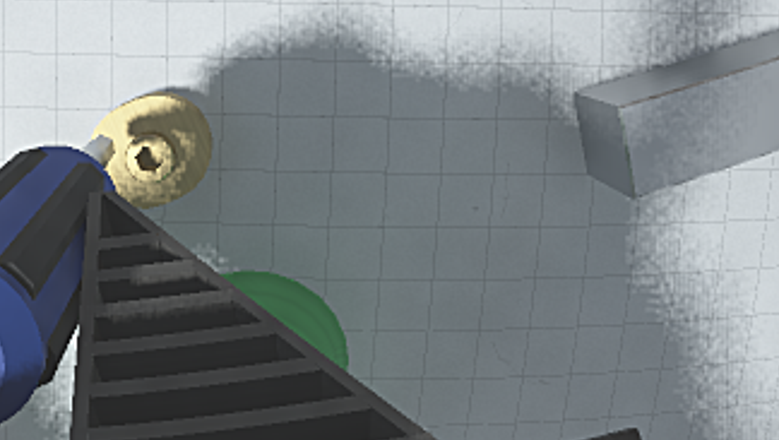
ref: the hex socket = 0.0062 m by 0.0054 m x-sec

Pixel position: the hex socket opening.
[149, 159]

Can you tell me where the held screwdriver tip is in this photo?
[102, 147]

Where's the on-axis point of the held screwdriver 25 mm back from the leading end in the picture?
[81, 174]

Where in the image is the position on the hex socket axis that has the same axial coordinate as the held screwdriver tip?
[143, 167]

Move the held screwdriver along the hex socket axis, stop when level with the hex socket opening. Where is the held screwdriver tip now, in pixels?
[109, 140]

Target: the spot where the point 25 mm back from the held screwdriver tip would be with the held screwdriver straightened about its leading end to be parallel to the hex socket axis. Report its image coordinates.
[79, 169]

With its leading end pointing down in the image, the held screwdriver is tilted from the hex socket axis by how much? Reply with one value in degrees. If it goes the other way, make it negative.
-2

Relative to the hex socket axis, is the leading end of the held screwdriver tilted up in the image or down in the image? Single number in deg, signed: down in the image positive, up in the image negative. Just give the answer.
-2

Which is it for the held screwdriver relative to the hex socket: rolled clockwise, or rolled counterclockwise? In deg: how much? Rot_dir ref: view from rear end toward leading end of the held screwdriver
clockwise, 17°

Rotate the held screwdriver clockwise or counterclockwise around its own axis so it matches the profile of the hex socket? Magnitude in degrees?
counterclockwise, 17°

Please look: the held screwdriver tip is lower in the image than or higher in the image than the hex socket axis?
higher

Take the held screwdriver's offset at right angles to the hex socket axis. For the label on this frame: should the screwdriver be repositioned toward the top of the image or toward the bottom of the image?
Bottom

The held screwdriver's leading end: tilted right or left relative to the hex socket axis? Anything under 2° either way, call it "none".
none
